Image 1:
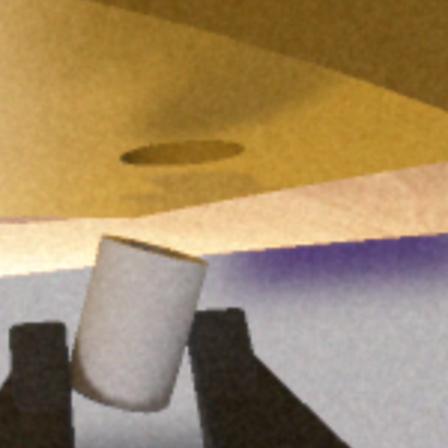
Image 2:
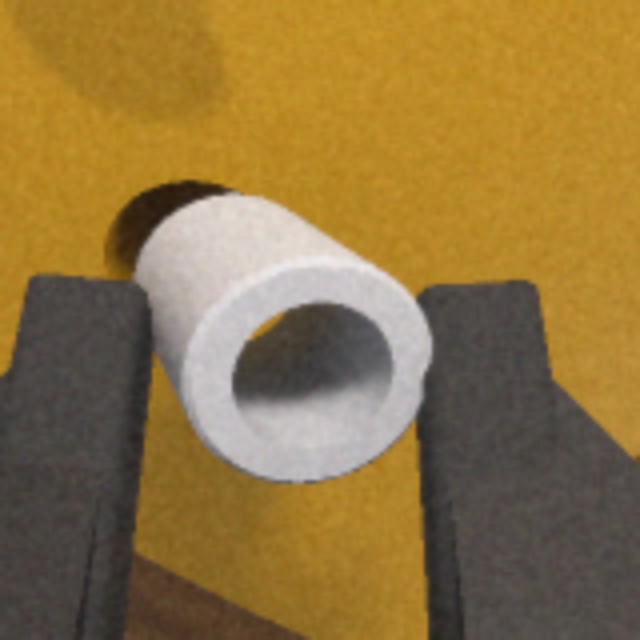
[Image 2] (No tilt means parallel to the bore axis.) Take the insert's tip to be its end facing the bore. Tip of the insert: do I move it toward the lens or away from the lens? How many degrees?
Toward the lens, 15°
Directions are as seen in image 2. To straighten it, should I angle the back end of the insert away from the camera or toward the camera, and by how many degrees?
Away from the camera, 15 degrees
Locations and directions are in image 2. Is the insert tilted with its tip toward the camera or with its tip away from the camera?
It's tilted 15° with its tip away from the camera.
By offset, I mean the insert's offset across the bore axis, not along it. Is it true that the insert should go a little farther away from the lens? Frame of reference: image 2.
Yes
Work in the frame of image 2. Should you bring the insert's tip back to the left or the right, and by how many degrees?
The right, 15°
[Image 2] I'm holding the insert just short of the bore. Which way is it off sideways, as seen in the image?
Right.
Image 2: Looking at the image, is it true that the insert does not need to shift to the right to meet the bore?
Yes
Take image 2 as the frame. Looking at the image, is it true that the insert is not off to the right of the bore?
No
